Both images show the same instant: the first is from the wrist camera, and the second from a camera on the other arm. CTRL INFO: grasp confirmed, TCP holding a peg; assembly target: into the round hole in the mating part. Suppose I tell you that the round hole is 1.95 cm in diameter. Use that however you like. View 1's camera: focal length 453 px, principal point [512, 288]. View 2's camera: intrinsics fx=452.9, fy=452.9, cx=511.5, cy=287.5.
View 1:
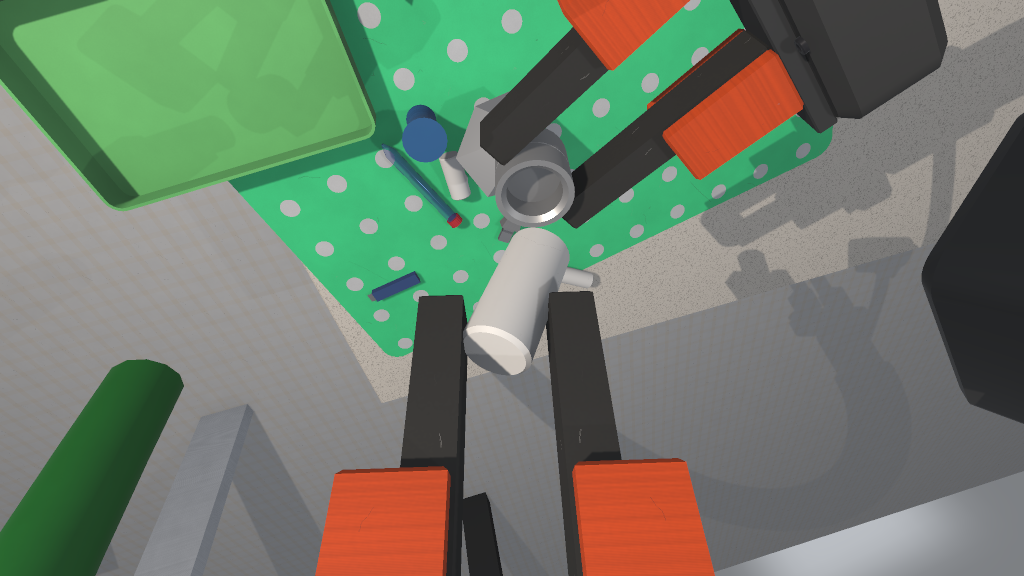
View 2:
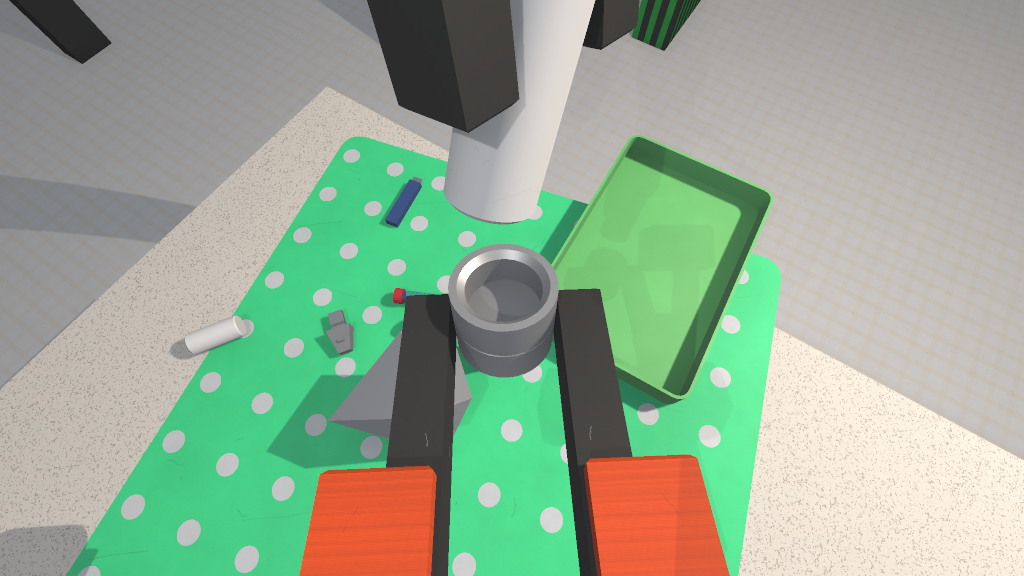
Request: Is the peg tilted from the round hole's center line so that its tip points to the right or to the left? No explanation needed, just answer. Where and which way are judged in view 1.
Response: Right

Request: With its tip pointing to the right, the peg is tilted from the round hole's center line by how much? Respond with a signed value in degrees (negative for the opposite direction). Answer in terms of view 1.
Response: 20.4

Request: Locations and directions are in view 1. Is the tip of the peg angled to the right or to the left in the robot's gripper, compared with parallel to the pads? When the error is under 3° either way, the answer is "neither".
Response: Right

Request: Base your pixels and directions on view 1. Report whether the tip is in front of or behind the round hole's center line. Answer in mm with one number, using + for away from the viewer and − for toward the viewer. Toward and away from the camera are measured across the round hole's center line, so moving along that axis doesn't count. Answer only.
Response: 3
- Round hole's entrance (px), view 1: [534, 195]
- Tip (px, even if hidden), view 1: [540, 250]
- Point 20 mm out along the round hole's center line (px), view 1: [539, 232]
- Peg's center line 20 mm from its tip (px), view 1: [520, 295]
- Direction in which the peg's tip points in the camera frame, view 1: [0.32, -0.68, 0.66]
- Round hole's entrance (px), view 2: [503, 284]
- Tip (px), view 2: [489, 203]
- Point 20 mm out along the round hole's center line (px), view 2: [501, 226]
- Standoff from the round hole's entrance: 25 mm
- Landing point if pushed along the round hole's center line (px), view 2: [493, 277]
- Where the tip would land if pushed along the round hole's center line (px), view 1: [535, 203]

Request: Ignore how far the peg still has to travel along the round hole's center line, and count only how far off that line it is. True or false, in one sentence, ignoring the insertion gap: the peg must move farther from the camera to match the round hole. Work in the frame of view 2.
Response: False, it must not move farther from the camera.

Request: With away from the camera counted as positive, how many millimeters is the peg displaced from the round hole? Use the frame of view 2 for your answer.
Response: 2 mm
